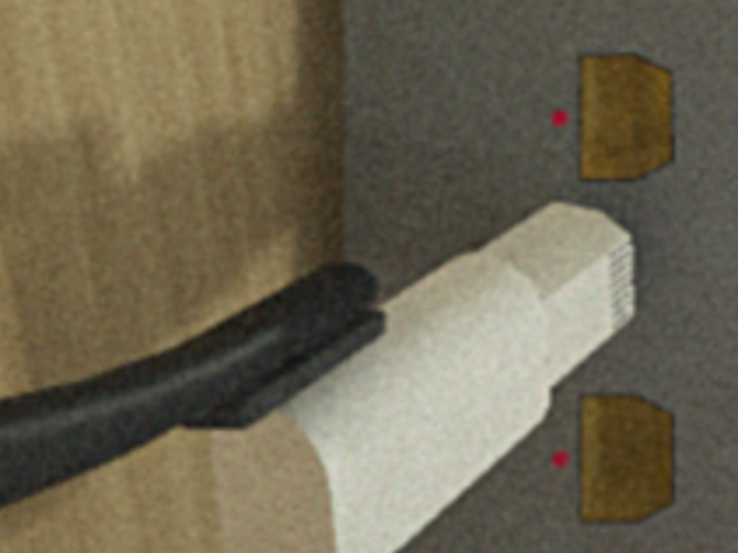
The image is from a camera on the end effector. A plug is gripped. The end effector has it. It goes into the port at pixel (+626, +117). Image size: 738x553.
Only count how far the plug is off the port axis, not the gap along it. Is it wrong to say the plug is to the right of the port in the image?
Yes
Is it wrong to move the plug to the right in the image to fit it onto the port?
No
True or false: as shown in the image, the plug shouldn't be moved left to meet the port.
True
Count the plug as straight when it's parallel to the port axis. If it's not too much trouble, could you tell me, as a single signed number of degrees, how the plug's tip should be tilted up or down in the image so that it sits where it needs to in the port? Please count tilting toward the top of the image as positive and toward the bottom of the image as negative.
-9°
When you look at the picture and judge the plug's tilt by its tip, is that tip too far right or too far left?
The tip is too far right.
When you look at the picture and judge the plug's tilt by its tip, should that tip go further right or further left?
The tip should go further left.
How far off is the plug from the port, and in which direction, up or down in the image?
17.4 mm down
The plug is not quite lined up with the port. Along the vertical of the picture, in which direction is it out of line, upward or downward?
Downward
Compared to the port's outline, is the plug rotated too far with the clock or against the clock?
with
